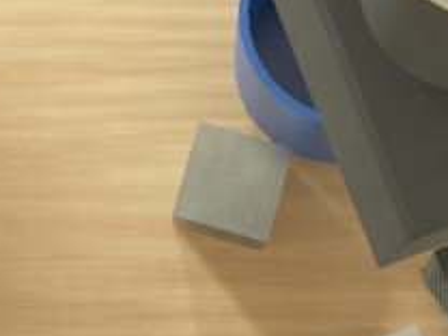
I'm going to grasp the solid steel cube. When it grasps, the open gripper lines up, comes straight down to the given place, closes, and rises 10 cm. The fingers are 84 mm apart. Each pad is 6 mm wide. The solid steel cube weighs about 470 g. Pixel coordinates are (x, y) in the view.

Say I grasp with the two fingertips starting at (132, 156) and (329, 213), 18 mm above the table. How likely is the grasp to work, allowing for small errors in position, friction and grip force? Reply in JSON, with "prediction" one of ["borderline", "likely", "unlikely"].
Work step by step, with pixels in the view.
Way in: clear.
The fingers overlap it by 21 mm from their tips.
Width at the pads: 38 mm
Once gripped, the pads press on it head-on.
Weight: about 470 g
Center of mass: (232, 187), 1 mm horizontally from the middle of where it's gripped
The pads can hold that.
Answer: {"prediction": "likely"}
